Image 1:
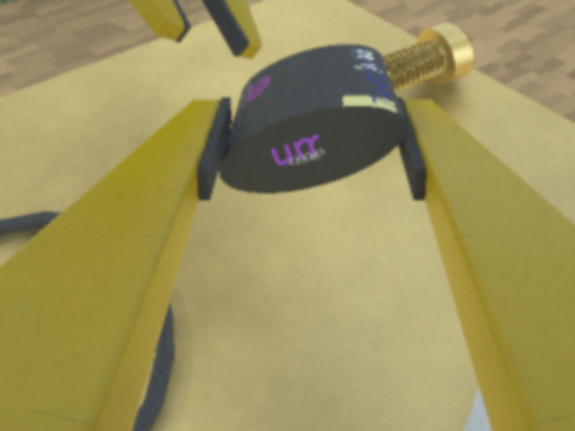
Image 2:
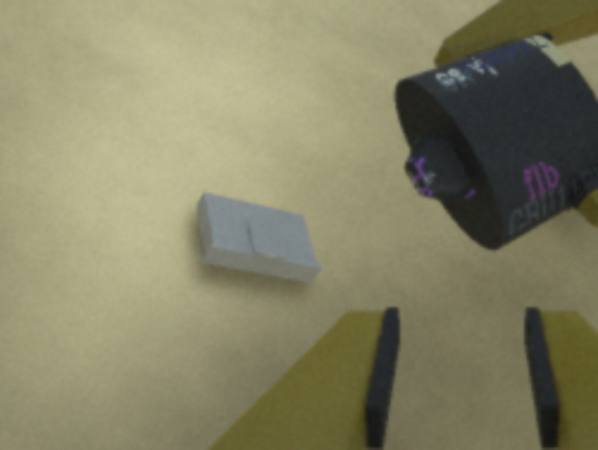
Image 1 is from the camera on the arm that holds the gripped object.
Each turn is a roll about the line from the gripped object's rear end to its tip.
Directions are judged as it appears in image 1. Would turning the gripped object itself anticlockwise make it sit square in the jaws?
No
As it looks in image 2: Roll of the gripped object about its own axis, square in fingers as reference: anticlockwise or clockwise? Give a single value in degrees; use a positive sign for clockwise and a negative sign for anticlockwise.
17
